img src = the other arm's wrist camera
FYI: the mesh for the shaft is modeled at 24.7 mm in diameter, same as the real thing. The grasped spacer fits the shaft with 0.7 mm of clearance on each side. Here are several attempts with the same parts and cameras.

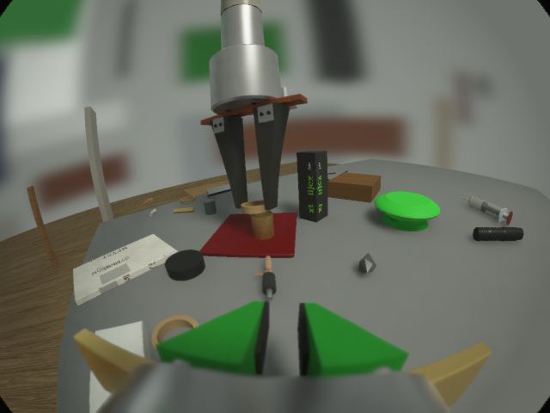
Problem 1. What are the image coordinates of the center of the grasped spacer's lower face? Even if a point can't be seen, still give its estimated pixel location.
(256, 210)
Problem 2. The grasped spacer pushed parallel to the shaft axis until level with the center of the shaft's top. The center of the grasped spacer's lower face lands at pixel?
(256, 212)
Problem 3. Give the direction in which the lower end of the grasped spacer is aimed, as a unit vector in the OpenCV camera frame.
[0.08, 0.97, 0.22]

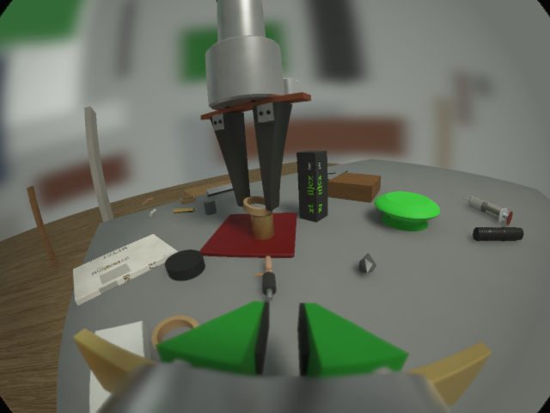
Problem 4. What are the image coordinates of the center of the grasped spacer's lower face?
(257, 208)
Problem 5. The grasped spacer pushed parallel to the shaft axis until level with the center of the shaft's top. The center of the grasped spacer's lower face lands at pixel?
(258, 212)
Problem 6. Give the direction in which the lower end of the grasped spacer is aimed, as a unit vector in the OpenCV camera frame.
[-0.13, 0.89, 0.44]

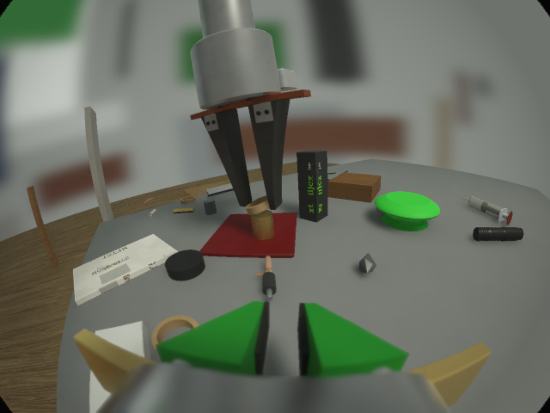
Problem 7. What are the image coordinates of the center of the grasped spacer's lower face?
(262, 207)
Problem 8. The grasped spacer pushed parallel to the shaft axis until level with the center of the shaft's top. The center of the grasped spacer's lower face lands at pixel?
(262, 212)
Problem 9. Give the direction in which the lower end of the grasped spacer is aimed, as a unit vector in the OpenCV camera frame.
[0.41, 0.87, 0.27]

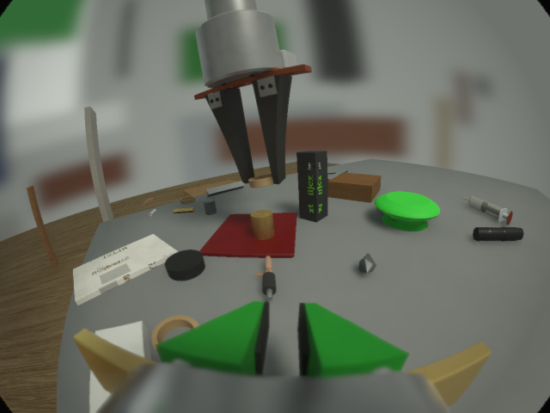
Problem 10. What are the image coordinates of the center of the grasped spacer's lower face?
(264, 183)
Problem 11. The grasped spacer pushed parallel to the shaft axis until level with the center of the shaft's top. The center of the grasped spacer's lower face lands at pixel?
(267, 209)
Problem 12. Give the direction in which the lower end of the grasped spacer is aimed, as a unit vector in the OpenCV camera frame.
[0.21, 0.93, 0.29]

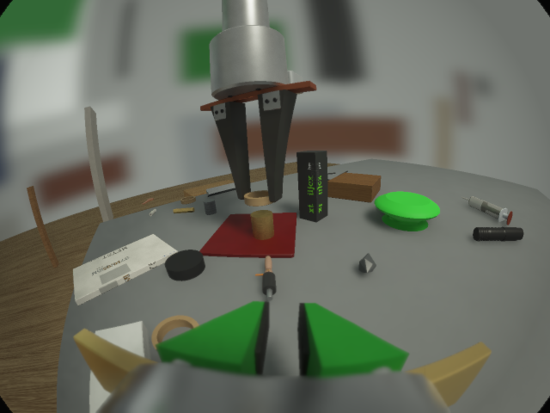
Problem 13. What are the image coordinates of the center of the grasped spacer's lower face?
(260, 201)
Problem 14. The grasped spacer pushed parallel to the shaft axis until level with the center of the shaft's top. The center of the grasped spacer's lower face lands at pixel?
(261, 213)
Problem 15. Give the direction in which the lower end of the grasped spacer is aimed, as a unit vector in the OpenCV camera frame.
[0.08, 0.94, 0.32]

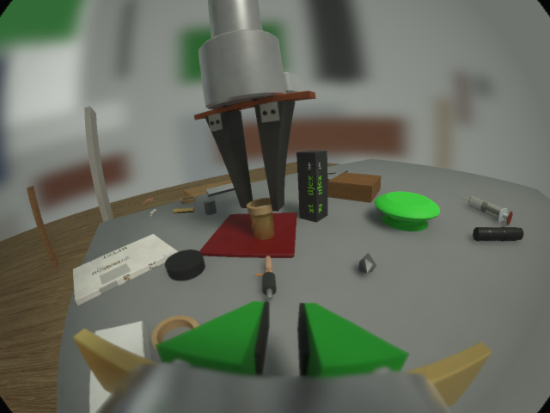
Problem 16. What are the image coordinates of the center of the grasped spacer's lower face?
(263, 209)
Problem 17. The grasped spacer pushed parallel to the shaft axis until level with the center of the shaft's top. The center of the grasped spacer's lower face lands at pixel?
(263, 213)
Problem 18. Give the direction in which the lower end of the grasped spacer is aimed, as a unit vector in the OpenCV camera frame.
[0.18, 0.93, 0.34]
